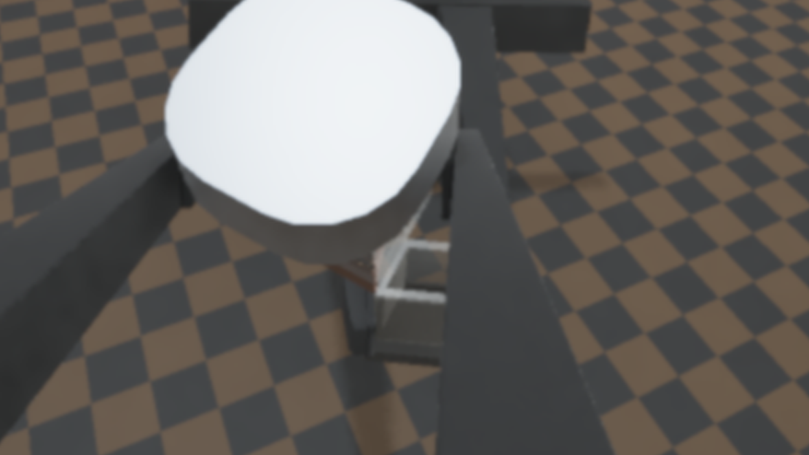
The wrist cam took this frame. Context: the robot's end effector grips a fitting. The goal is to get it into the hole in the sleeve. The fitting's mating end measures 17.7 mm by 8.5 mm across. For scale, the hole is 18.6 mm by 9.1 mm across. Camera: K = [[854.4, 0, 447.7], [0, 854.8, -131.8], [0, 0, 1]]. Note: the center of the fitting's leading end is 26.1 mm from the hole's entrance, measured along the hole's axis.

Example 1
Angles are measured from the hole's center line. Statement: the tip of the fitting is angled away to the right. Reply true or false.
true
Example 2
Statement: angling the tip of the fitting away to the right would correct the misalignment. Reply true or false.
false
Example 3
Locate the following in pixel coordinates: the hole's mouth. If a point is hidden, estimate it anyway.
[434, 270]
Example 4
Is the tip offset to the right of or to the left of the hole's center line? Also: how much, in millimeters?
Left, 16.7 mm
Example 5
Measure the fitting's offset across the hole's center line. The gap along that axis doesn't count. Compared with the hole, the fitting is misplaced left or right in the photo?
Left
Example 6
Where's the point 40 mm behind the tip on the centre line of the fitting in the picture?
[321, 117]
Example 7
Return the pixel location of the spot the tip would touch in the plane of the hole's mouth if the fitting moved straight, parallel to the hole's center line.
[343, 327]
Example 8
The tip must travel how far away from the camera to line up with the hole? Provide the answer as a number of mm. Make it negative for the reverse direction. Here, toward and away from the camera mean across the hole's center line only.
12.1
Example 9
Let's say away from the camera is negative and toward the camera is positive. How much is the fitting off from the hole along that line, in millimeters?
+12.1 mm
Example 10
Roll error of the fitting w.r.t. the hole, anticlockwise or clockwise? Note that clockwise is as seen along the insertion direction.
Clockwise
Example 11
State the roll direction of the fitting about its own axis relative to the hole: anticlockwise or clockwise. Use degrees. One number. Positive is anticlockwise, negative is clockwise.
-24
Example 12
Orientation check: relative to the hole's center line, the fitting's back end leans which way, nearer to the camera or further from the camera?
Nearer
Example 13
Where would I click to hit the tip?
[344, 248]
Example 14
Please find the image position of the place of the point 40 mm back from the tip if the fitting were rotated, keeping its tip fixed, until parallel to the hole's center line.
[346, 91]
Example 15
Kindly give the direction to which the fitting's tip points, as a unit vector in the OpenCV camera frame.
[0.00, 0.75, 0.66]
